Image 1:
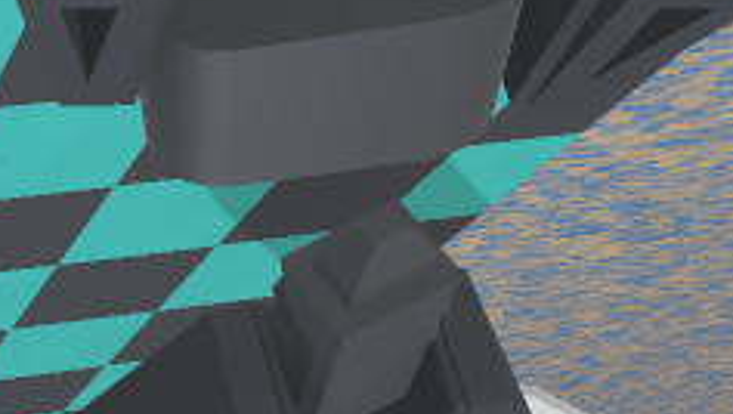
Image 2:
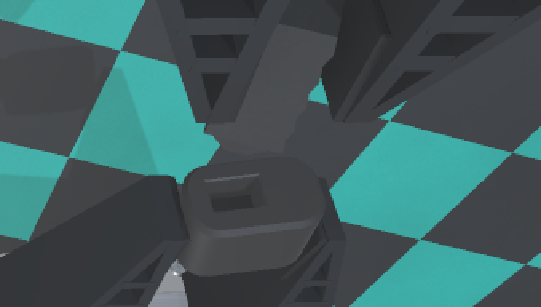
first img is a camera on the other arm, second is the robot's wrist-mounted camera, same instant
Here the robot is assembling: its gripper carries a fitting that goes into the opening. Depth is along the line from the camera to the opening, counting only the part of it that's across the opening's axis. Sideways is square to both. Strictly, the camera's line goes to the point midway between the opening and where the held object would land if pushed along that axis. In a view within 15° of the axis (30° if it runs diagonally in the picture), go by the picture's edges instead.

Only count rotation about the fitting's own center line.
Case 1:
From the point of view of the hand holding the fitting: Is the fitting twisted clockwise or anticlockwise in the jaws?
clockwise
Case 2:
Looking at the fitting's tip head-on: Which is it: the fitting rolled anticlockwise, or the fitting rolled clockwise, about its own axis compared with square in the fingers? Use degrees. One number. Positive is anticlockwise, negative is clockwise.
19.6
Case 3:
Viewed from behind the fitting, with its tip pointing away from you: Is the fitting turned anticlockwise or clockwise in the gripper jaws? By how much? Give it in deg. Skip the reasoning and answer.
19.6 degrees clockwise
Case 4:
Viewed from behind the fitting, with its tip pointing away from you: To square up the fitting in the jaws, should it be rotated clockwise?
no
